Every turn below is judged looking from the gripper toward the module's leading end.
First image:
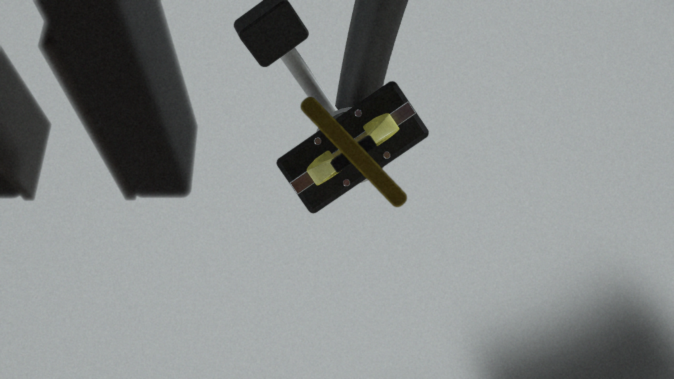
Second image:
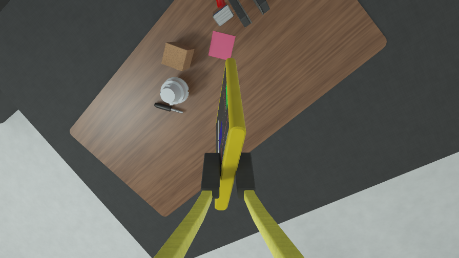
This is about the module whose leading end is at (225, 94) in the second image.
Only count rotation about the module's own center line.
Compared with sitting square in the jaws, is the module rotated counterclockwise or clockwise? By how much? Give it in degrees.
9.4° clockwise
